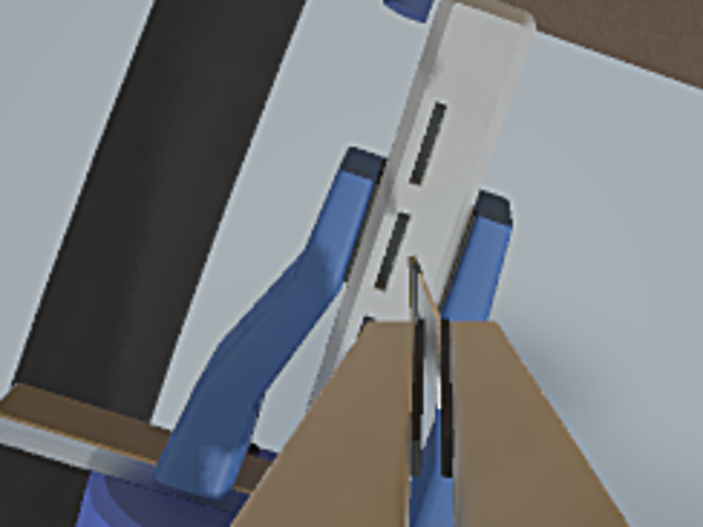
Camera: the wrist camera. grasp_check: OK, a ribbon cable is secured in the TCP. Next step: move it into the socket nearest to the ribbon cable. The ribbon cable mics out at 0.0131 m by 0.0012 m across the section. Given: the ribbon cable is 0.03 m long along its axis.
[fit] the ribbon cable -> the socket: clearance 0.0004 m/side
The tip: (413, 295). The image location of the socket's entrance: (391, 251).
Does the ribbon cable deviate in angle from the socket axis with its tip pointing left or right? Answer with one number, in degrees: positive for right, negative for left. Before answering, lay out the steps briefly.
Tip at (413, 295)
20 mm back along its center line: (429, 338)
If it were straight, that would be at (409, 333)
The difference has a component of 19.9 px right
At about 7.08 px/mm, that's 19.9 / 7.08 = 2.8 mm
Its tail end leans asin(2.8 / 20) = 8° that way, so its tip points left
Answer: -8

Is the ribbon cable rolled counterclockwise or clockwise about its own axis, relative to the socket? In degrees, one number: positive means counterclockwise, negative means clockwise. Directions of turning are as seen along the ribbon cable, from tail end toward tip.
20

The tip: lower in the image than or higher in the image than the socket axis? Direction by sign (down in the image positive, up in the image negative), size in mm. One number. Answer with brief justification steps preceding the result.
Tip at (413, 295), socket at (391, 251)
Gap along the axis ≈ 16.1 mm
Pushed straight in, it lands at (415, 270)
Its miss has a component of 19.3 px down in the image
Scale that way ≈ 5.71 px/mm
Offset = 19.3 / 5.71 = 3.4 mm
Answer: 3.4

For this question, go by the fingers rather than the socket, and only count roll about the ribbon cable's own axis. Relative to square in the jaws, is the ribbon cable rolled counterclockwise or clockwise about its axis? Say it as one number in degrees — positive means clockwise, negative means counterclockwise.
-2

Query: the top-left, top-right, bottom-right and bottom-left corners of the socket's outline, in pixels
(398, 211), (410, 214), (384, 290), (373, 287)

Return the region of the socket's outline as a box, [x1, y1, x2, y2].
[373, 211, 410, 290]

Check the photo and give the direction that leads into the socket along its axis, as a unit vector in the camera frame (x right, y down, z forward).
[0.02, -0.29, 0.96]

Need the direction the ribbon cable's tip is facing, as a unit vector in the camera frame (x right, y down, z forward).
[-0.12, -0.33, 0.93]
